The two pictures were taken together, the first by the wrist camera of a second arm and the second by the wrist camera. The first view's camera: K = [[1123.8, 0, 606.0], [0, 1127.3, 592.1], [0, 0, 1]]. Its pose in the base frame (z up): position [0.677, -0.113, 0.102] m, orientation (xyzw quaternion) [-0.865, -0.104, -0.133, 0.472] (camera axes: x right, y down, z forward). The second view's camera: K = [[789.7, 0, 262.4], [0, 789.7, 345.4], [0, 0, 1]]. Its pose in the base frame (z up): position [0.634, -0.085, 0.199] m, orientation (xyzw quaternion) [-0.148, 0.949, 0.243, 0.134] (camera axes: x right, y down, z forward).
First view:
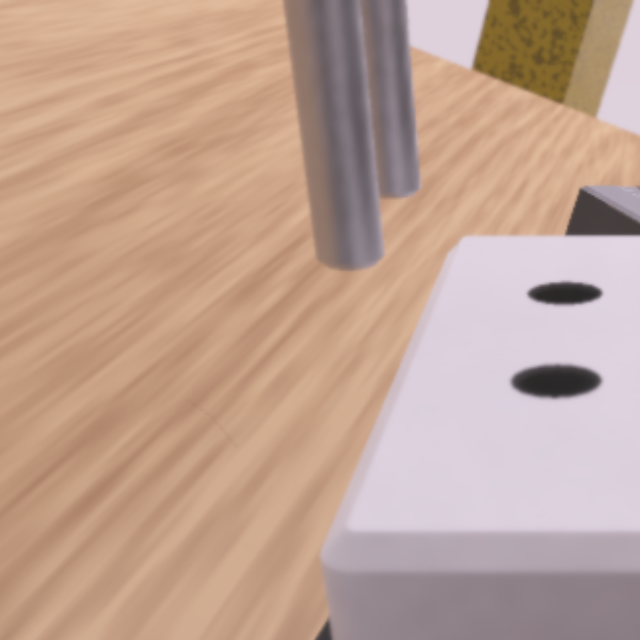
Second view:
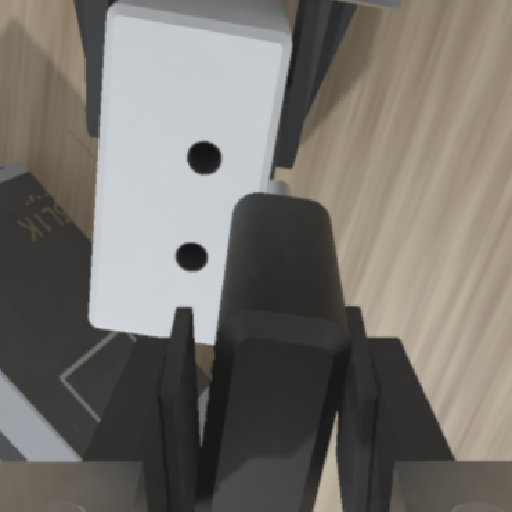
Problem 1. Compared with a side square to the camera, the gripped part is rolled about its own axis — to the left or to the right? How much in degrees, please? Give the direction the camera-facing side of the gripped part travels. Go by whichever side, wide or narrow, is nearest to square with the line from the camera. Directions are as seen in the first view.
10° left

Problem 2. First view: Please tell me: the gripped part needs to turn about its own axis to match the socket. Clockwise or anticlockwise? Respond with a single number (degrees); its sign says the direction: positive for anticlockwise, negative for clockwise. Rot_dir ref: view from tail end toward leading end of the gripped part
-1

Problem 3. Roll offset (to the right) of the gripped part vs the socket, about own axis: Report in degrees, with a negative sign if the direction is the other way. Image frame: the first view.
1

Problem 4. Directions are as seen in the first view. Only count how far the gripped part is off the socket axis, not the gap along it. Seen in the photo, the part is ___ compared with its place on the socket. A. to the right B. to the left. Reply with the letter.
B

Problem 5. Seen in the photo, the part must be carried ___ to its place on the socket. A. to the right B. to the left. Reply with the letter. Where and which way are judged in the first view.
A

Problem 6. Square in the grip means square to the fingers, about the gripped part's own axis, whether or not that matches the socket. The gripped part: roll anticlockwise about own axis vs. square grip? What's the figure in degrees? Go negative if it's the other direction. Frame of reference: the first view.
-9

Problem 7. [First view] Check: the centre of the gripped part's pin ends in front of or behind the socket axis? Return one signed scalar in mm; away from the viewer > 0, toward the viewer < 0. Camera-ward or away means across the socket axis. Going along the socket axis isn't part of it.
2.8

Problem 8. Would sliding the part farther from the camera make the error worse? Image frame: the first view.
Yes
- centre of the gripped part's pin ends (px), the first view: [374, 224]
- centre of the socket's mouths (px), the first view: [561, 332]
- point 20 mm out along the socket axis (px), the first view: [554, 33]
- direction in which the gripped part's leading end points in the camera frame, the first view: [-0.01, 0.85, 0.53]
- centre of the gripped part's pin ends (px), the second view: [269, 243]
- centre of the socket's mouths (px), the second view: [197, 209]
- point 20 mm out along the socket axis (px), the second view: [188, 255]
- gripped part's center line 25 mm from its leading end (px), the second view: [268, 312]
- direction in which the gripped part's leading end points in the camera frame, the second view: [0.01, -0.51, 0.86]
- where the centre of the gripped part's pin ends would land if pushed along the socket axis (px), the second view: [269, 227]
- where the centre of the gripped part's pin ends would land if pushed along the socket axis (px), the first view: [385, 327]
